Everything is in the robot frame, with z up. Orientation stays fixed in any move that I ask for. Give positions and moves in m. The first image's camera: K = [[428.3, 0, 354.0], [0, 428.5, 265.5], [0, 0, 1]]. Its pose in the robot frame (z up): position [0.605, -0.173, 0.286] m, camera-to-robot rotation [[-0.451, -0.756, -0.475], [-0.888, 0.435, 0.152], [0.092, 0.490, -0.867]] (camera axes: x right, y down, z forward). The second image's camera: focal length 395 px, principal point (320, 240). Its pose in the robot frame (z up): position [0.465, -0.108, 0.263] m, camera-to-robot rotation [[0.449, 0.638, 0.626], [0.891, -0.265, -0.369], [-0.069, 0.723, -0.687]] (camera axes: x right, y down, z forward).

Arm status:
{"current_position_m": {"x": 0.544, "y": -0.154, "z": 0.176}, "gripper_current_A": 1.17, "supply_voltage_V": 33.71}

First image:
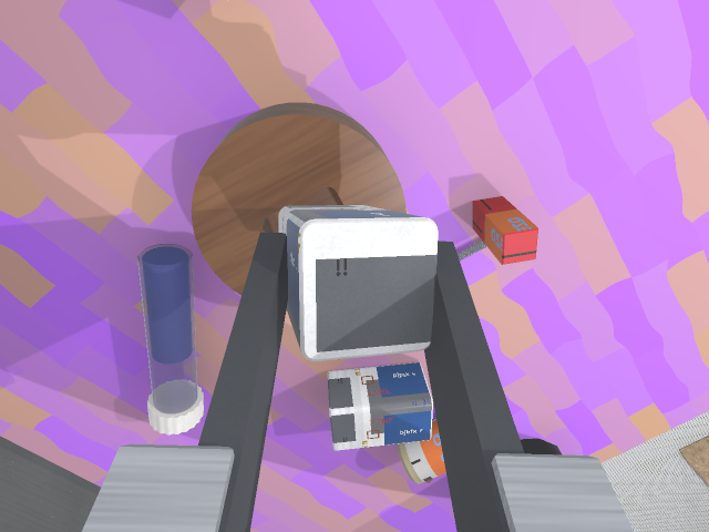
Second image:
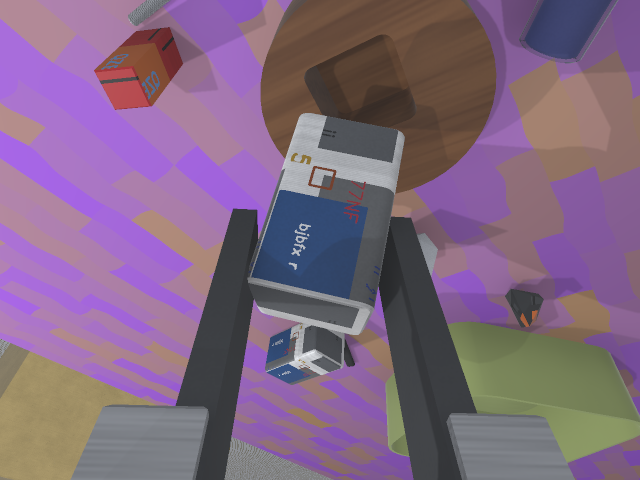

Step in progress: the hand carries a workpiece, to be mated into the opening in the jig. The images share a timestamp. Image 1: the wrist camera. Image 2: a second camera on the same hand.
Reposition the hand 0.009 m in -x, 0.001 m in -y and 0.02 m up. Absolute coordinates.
{"x": 0.535, "y": -0.155, "z": 0.196}
